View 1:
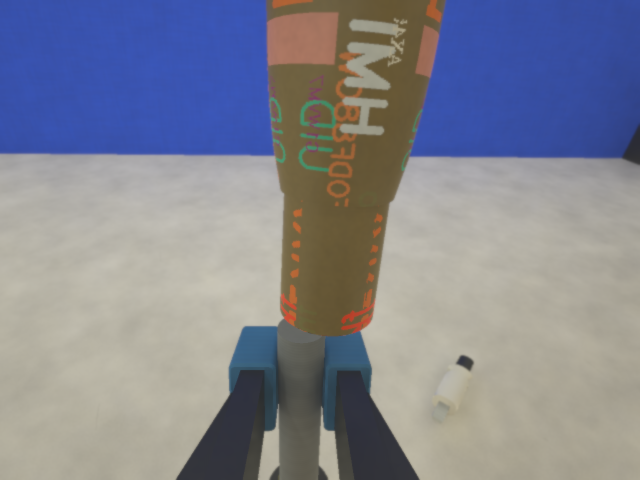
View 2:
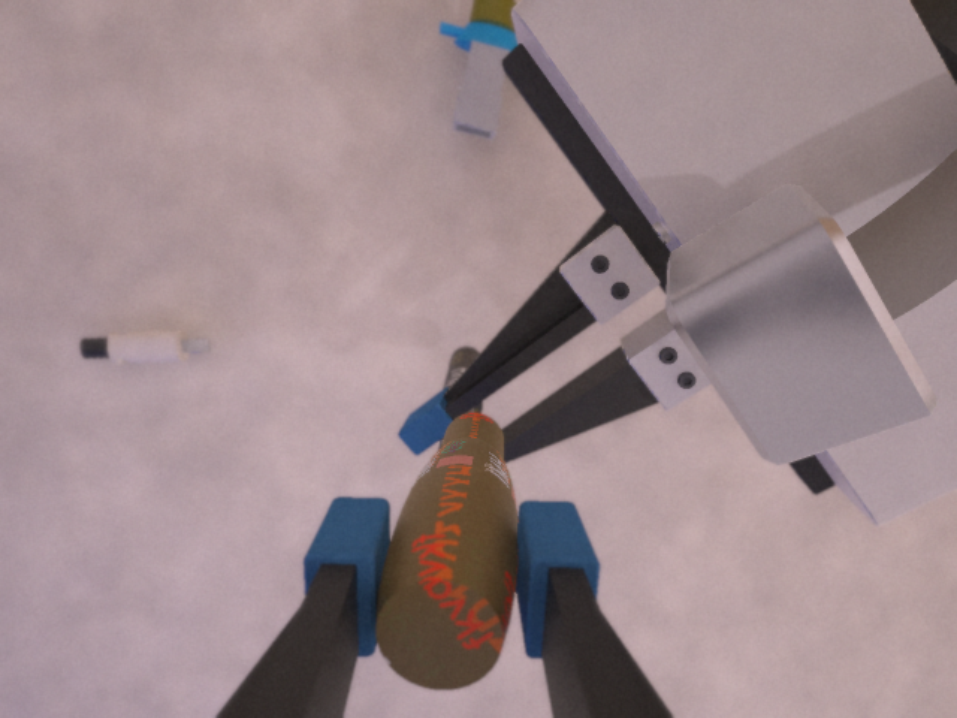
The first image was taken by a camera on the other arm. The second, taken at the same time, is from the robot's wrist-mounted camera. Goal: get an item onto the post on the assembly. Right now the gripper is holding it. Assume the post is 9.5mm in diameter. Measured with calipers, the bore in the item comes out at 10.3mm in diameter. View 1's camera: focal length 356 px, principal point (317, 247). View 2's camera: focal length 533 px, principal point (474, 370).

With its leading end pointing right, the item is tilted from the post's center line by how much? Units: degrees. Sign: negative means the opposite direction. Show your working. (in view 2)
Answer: Leading end at (474, 440)
50 mm back along its center line: (453, 555)
If it were straight, that would be at (469, 559)
The difference has a component of 15.7 px left
At about 6.52 px/mm, that's 15.7 / 6.52 = 2.4 mm
Its tail end leans asin(2.4 / 50) = 3° that way, so its leading end points right
Answer: 3

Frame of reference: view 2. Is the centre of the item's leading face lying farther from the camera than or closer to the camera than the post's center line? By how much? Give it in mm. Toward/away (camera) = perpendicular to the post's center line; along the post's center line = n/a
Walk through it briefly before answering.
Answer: View 2: leading end at (474, 440), post at (453, 459)
View 1: leading end at (326, 309), post at (301, 327)
Let g be the gap along the axis, d the offset away from view 2's camera, and s the offset to the right in view 2
s ≈ 4.8 mm
In view 2 it looks -5.0 mm out along the axis: 0.39 g + 0.92 d - 0.04 s = -5.0
In view 1 it looks 2.8 mm out along the axis: 0.81 g + 0.41 d - 0.42 s = 2.8
Solving: g = 10.9 mm, d = -9.9 mm
Answer: 9.9 mm closer

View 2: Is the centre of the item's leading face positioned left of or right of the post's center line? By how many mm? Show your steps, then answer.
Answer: Leading end at (474, 440), post at (453, 459)
Gap along the axis ≈ 11.2 mm
Pushed straight on, it lands at (474, 425)
Its miss has a component of 17.9 px right
Scale that way ≈ 3.74 px/mm
Offset = 17.9 / 3.74 = 4.8 mm
Answer: 4.8 mm right

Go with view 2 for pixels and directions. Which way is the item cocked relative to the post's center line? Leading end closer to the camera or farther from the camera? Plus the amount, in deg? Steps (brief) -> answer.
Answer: Leading end at (474, 440)
50 mm back along its center line: (453, 555)
If it were straight, that would be at (469, 559)
The difference has a component of 1.5 px closer to the camera
At about 5.8 px/mm, that's 1.5 / 5.8 = 0.3 mm
Its tail end leans asin(0.3 / 50) = 0° that way
Answer: 0 degrees
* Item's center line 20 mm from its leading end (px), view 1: (337, 183)
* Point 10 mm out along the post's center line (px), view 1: (302, 283)
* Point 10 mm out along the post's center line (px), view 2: (451, 474)
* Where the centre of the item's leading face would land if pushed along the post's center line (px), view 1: (323, 365)
